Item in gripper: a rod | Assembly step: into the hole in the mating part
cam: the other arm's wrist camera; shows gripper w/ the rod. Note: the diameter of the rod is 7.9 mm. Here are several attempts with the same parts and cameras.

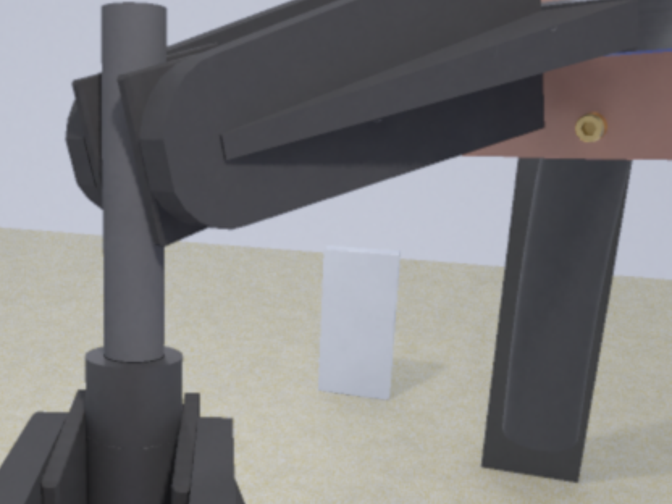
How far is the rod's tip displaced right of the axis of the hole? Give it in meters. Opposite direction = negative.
0.0000
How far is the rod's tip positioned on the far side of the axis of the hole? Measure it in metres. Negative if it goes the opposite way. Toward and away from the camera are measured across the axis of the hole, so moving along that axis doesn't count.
0.0000
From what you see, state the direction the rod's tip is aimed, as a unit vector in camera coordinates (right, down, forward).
[-0.01, 0.98, 0.21]
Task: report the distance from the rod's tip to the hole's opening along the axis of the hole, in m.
0.0001

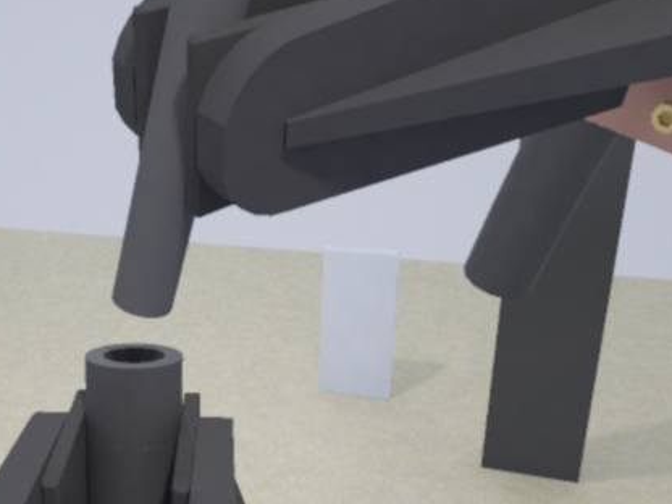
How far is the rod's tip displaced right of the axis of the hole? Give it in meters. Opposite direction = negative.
0.0010
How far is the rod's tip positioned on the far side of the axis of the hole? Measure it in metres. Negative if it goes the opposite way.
-0.0012
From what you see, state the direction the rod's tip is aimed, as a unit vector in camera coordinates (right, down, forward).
[-0.22, 0.84, 0.50]
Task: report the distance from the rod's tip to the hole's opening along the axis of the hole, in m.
0.0074

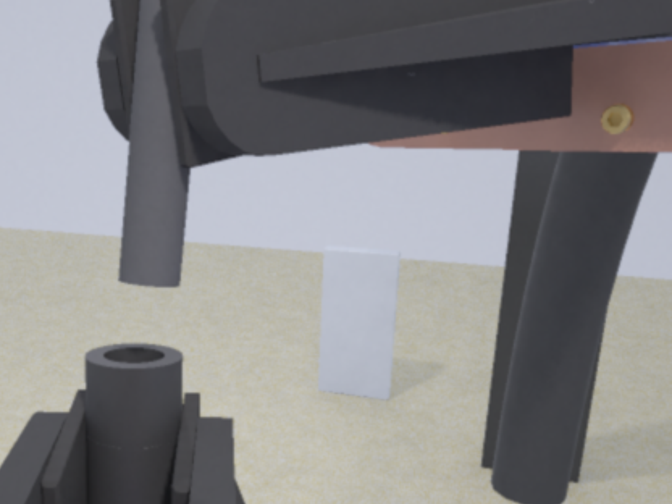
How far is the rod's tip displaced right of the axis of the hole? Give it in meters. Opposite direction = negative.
0.0019
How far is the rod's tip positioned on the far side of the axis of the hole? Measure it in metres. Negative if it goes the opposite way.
-0.0010
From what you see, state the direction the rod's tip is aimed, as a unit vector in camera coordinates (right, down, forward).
[-0.09, 0.98, 0.15]
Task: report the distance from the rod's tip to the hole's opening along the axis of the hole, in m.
0.0097
